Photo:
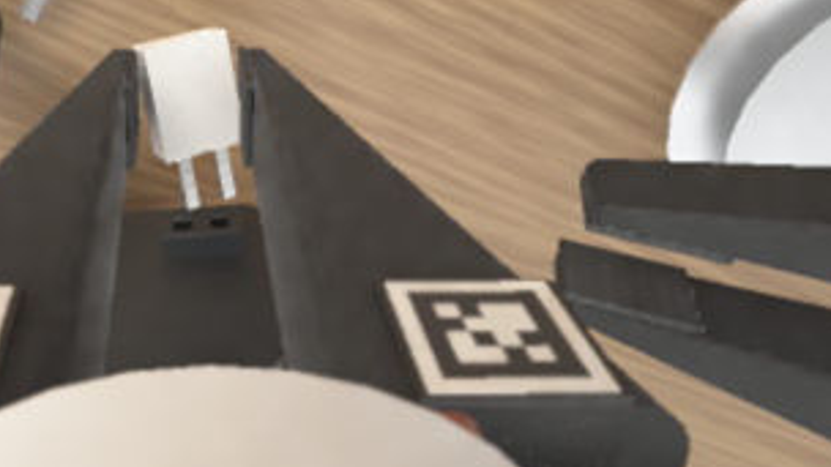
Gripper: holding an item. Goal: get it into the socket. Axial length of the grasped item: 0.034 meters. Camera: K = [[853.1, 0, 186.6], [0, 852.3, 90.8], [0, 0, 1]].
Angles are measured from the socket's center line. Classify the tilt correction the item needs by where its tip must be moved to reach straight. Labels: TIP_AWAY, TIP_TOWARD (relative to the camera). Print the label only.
TIP_AWAY
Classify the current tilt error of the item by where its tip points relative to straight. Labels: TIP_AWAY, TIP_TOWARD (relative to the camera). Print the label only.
TIP_TOWARD
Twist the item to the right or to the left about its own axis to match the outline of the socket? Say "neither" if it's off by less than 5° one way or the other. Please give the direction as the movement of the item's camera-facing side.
Left
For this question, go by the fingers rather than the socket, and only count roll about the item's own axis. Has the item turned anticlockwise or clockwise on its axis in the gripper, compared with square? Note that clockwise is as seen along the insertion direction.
Anticlockwise
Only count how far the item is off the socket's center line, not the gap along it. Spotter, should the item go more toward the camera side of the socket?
No
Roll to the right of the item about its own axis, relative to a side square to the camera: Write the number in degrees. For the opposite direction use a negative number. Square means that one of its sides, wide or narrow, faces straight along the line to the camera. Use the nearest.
+17
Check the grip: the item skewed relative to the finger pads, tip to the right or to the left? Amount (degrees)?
Right, 11°
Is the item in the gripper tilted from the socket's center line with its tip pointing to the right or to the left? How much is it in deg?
Right, 6°
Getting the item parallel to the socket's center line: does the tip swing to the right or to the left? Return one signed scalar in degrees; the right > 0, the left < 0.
-6
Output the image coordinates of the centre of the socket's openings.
(201, 222)
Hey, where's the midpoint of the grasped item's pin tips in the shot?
(210, 201)
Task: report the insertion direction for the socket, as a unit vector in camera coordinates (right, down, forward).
[0.08, 0.89, 0.46]
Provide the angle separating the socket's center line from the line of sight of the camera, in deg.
54°
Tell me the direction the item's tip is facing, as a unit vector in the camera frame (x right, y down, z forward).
[0.19, 0.97, 0.18]
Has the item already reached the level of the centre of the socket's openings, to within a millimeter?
No
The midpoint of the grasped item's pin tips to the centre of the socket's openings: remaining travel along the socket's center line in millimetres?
8.8 mm
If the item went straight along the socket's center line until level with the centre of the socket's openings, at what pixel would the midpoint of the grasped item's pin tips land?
(213, 235)
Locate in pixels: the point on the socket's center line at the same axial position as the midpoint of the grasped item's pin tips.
(198, 188)
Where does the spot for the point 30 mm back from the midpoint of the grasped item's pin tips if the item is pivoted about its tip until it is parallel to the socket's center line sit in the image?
(199, 70)
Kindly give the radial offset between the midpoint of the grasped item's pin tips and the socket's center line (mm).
5.5 mm
